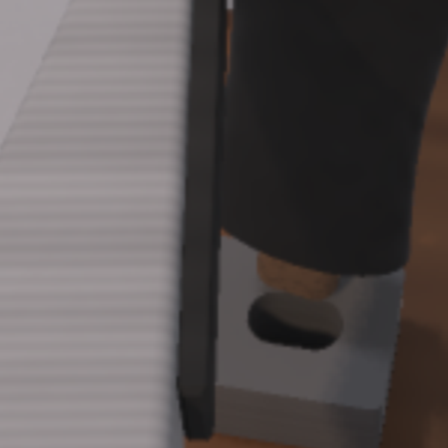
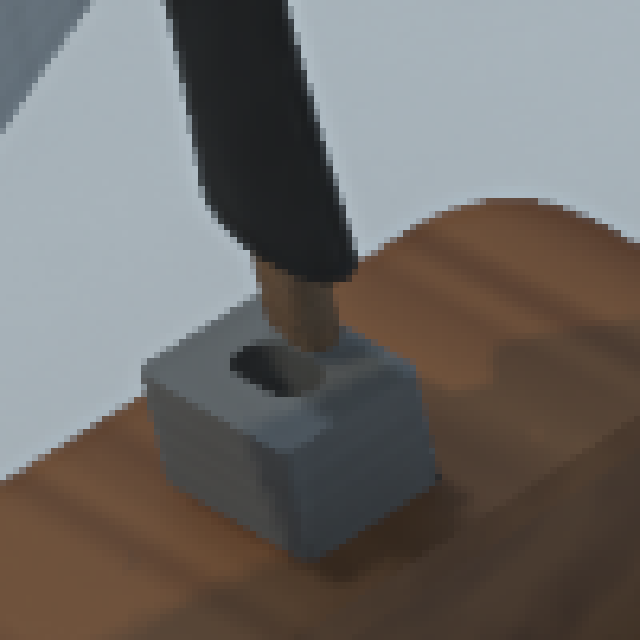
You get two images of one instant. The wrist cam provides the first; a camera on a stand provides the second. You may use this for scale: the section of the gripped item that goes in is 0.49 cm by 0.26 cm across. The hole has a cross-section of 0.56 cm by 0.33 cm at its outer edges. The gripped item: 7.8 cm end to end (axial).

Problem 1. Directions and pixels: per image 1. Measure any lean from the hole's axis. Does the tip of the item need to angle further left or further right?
Further right
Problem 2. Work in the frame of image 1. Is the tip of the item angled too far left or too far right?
Too far left
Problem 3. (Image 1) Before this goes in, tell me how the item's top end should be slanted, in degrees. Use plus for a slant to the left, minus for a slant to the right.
+3°
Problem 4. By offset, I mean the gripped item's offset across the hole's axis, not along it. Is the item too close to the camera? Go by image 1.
No.
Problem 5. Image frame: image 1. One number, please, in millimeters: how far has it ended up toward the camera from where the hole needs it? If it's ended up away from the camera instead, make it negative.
-2.4 mm
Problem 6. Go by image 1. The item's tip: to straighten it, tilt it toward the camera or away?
Toward, by 4°.
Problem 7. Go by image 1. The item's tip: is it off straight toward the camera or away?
Away, by 4°.
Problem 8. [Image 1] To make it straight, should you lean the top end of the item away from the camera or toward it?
away
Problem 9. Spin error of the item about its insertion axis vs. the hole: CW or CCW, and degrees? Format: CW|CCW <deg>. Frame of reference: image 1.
CW 8
